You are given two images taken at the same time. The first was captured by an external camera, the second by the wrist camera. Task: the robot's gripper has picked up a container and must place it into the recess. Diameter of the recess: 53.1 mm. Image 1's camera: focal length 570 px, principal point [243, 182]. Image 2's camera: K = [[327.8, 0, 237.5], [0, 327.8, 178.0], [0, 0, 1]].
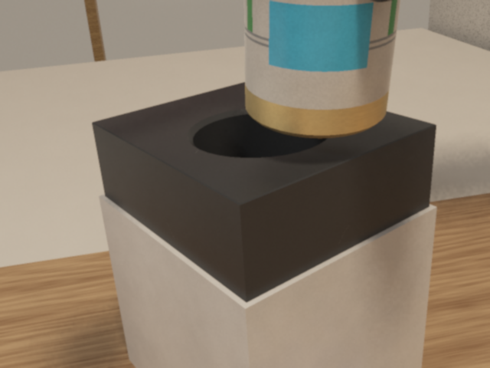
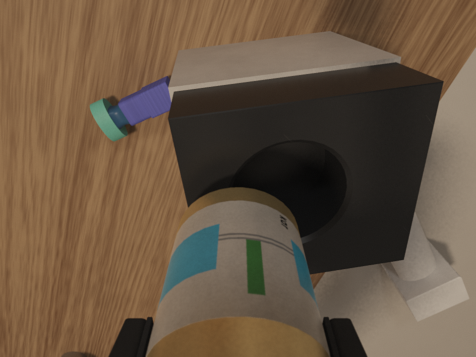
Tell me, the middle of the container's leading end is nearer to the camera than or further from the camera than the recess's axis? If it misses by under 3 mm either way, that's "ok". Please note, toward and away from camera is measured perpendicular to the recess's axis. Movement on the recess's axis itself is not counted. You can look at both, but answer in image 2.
ok

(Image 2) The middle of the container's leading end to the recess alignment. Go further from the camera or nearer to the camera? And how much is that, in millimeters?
2 mm nearer

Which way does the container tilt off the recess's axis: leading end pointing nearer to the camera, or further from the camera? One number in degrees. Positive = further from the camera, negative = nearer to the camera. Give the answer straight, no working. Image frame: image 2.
2

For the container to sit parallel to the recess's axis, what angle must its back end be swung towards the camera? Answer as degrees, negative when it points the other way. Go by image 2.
-2

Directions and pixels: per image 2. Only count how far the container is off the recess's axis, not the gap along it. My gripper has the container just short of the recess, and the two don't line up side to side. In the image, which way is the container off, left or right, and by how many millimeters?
Left, 26 mm

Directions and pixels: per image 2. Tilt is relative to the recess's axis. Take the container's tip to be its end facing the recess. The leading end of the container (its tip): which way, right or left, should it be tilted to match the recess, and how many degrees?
Left, 6°

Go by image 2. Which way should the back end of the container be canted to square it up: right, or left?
It should be canted right.
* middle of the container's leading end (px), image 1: [314, 109]
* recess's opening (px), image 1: [259, 129]
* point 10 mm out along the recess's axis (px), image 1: [258, 105]
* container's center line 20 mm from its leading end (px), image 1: [317, 55]
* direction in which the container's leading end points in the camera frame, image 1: [0.01, 0.86, 0.51]
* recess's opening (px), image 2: [290, 198]
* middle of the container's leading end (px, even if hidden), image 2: [238, 235]
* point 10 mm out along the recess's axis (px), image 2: [296, 212]
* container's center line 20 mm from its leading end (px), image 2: [238, 271]
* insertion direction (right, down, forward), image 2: [-0.11, -0.51, 0.85]
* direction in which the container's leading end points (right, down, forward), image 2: [0.00, -0.50, 0.86]
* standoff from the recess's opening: 12 mm
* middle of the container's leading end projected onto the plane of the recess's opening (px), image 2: [235, 217]
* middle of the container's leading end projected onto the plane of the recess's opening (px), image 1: [315, 142]

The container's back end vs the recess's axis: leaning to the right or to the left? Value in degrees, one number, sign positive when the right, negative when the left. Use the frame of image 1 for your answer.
3

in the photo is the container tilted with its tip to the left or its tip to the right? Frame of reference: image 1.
left
